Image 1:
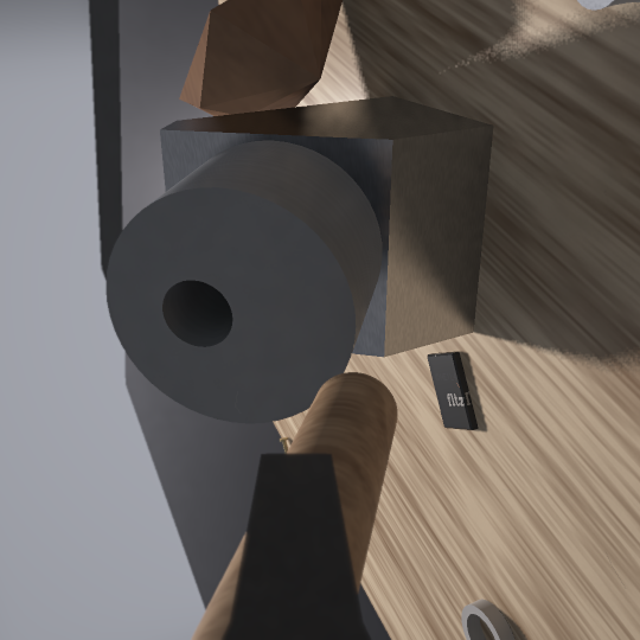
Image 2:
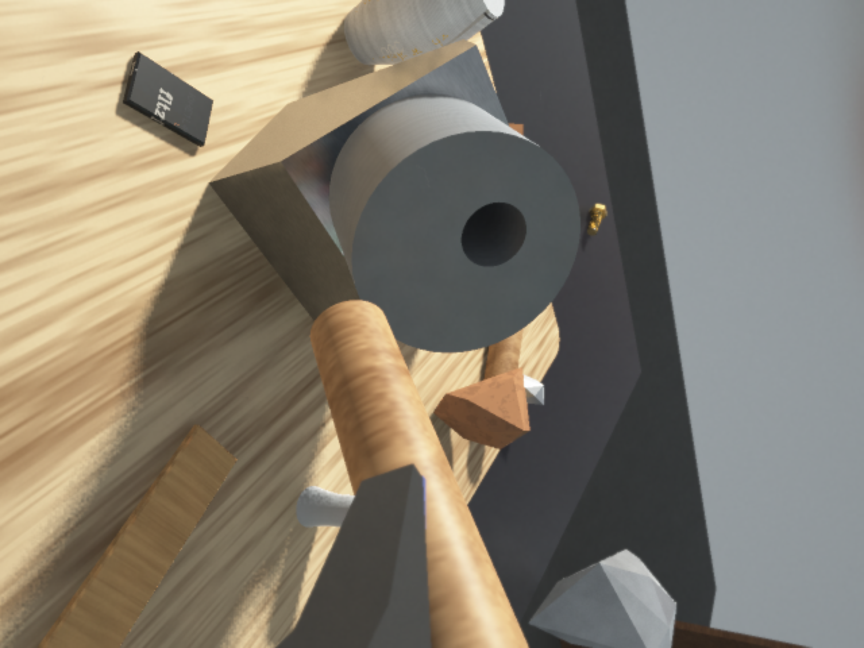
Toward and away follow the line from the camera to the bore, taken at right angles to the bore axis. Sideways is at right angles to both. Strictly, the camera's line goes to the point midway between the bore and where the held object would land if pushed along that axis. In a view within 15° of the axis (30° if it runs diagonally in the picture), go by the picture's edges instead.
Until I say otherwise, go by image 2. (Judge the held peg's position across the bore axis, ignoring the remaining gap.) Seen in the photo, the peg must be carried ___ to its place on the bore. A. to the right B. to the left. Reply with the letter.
A

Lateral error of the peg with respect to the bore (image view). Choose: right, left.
Left

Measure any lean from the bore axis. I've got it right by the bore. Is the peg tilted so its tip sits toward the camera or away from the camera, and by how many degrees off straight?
Tip toward the camera, 10°
